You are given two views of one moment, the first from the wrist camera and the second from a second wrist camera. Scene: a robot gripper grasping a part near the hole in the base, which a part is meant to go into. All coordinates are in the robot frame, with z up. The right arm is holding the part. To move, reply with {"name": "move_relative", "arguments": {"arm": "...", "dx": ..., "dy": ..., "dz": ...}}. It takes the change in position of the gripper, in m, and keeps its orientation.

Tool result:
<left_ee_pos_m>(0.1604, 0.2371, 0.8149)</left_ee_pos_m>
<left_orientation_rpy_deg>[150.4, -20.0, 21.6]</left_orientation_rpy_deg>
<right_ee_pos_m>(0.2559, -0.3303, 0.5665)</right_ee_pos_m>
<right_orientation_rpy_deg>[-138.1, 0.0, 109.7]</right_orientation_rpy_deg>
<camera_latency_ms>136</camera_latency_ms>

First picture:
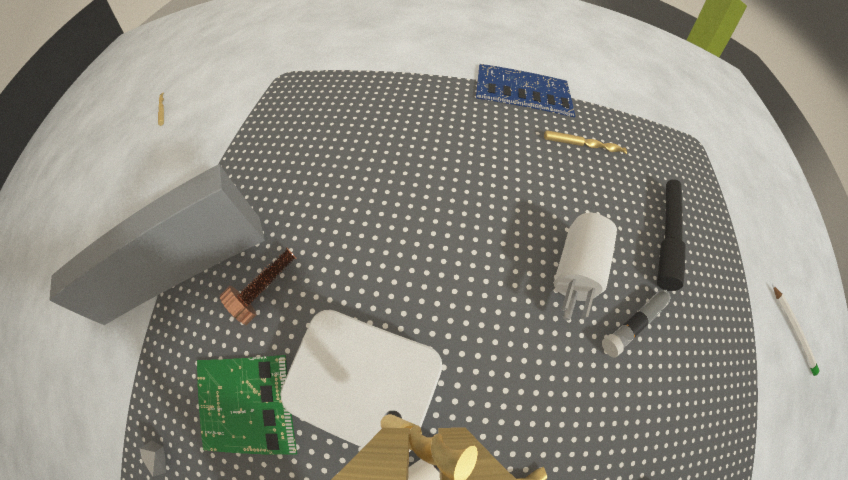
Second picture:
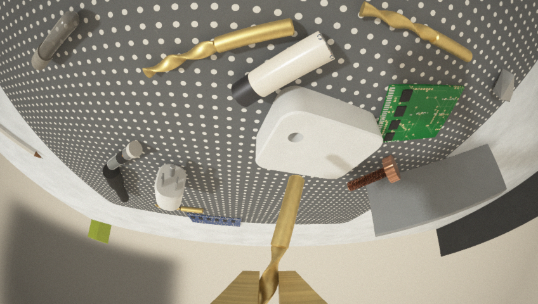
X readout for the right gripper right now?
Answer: 0.2559

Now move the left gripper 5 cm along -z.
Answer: {"name": "move_relative", "arguments": {"arm": "left", "dx": 0.0000, "dy": 0.0000, "dz": -0.0500}}
